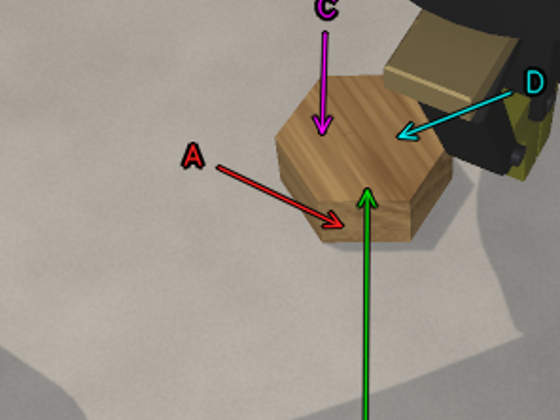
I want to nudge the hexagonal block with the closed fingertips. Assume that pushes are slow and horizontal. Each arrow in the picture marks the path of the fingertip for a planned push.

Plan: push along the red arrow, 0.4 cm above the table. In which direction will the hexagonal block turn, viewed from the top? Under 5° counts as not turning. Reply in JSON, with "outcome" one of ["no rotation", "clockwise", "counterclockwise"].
{"outcome": "counterclockwise"}
